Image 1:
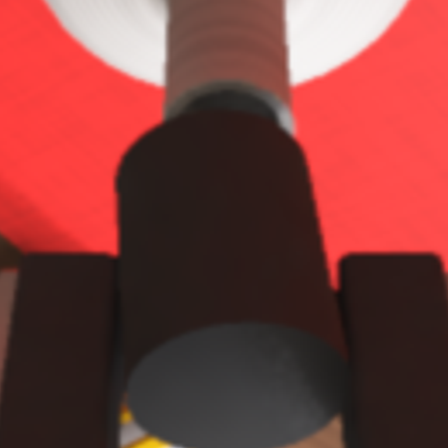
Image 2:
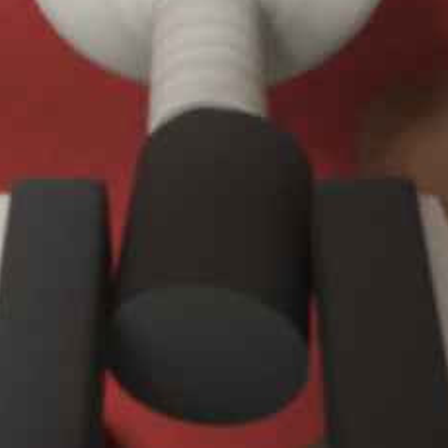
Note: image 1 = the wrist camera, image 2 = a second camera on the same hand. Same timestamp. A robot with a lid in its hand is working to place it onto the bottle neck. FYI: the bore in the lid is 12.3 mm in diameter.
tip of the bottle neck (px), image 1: x=227, y=131
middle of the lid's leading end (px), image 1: x=211, y=177
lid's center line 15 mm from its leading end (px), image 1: x=231, y=335
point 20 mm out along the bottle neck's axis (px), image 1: x=230, y=326
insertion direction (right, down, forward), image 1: [0.08, -0.62, 0.78]
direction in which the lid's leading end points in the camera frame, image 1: [-0.01, -0.66, 0.75]
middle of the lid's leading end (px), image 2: x=224, y=175
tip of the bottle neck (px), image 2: x=208, y=143
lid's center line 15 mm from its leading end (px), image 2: x=209, y=309
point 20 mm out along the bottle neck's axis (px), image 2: x=210, y=329
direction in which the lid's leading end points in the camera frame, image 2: [0.18, -0.56, 0.81]
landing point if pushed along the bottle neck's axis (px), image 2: x=223, y=138
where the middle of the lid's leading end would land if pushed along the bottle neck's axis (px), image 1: x=211, y=138
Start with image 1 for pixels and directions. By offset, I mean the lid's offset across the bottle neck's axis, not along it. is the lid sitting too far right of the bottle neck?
no
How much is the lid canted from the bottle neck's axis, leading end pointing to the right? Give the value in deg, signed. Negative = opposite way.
-5
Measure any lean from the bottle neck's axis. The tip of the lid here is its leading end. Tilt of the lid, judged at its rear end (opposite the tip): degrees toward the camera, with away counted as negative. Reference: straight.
-4°
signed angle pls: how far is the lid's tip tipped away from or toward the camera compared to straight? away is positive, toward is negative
-4°
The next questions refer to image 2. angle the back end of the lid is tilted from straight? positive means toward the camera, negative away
+4°
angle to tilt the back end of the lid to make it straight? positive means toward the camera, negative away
-4°
